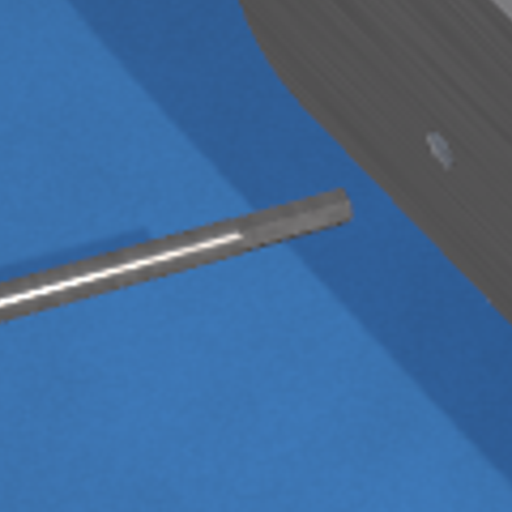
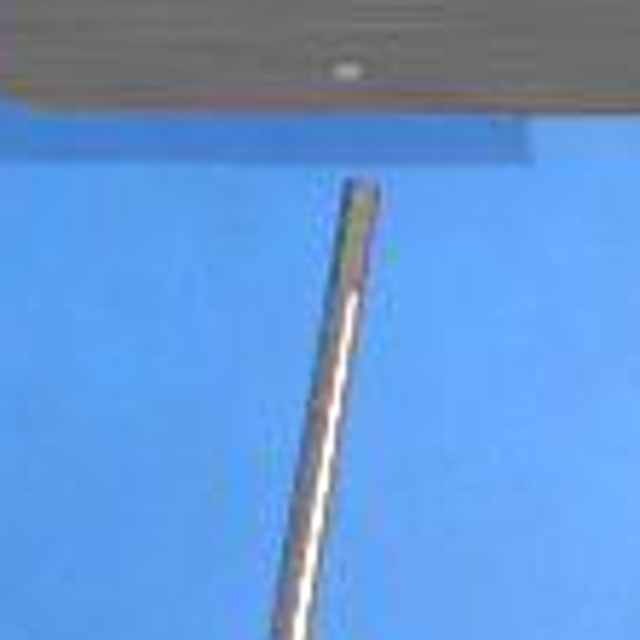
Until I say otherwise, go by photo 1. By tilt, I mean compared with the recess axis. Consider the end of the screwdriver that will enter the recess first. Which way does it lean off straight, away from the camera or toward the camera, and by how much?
Toward the camera, 2°

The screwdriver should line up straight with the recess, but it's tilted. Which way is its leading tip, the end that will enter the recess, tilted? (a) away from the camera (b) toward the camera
b

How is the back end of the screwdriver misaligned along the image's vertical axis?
Tilted up

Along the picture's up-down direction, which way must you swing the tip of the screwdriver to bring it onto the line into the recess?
Upward

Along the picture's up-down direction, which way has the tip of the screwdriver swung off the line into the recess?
Downward
